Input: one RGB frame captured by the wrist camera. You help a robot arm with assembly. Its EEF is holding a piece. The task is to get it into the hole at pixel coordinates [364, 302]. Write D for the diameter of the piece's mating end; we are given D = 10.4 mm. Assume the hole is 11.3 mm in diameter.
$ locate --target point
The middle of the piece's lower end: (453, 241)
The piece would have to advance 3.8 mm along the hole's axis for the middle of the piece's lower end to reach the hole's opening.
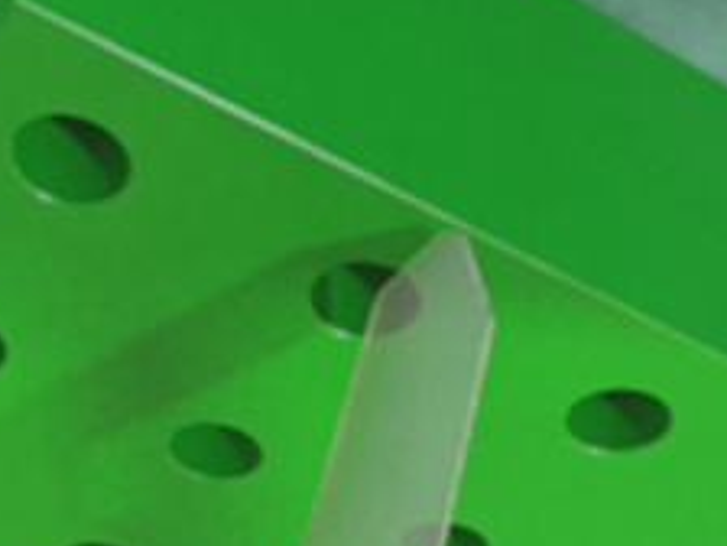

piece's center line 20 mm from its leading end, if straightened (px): (448, 413)
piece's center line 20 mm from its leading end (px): (408, 410)
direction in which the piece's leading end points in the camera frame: [0.27, -0.75, 0.61]
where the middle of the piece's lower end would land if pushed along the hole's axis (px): (453, 212)
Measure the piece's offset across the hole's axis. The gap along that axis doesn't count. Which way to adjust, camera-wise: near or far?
Far.
